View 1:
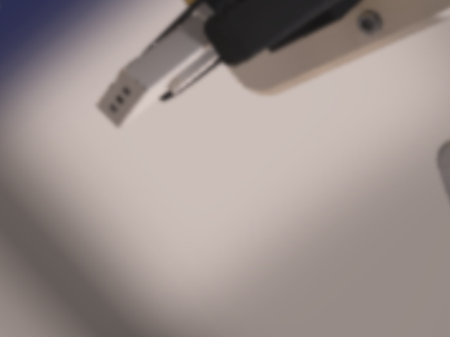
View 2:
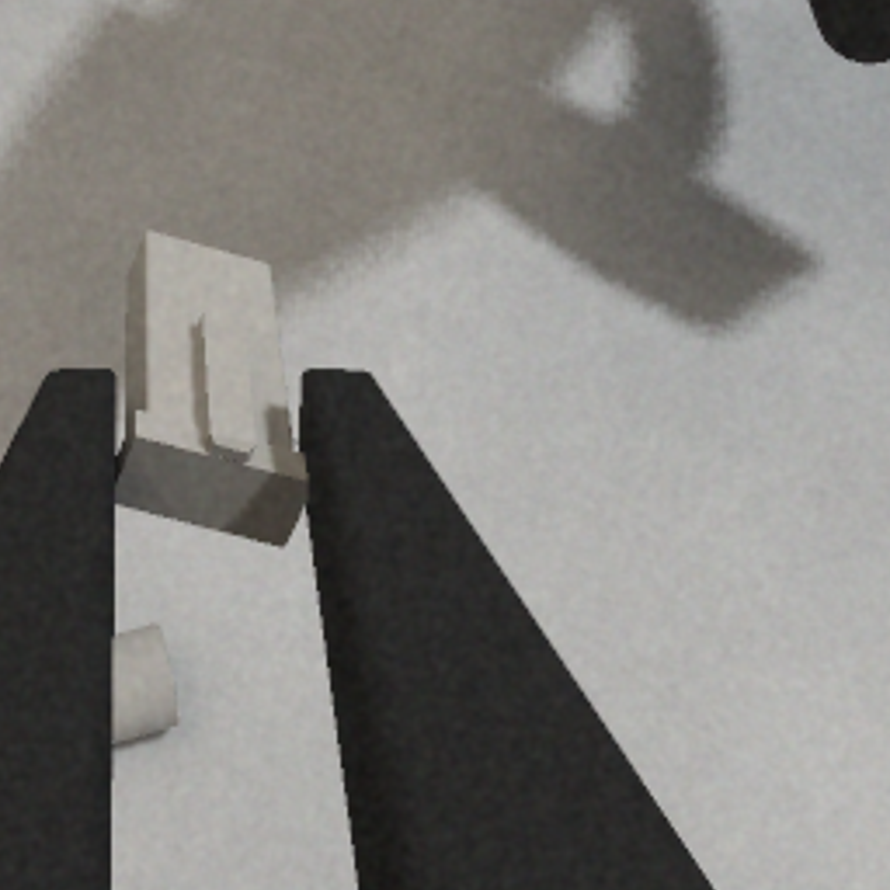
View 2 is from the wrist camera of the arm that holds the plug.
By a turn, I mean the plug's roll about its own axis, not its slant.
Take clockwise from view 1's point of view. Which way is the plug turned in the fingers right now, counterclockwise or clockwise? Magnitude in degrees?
counterclockwise, 18°
